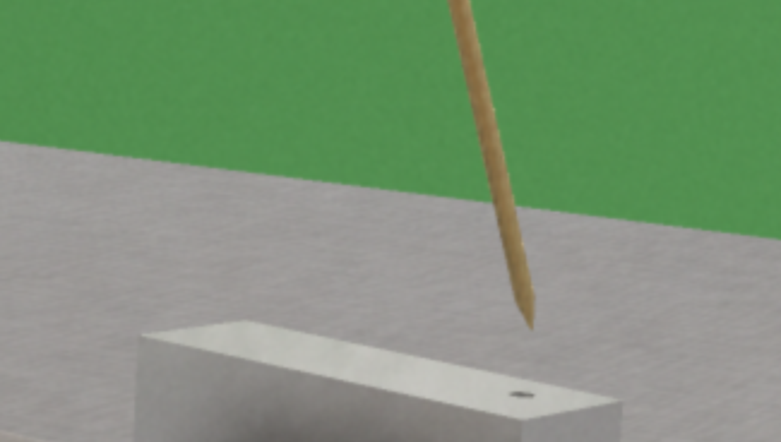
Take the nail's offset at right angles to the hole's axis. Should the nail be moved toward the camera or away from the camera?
toward the camera
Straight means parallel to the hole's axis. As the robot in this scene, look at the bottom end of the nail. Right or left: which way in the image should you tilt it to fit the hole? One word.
left
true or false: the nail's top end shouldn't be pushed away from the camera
true
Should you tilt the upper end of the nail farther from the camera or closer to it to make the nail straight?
closer
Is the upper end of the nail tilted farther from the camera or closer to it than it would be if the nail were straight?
farther
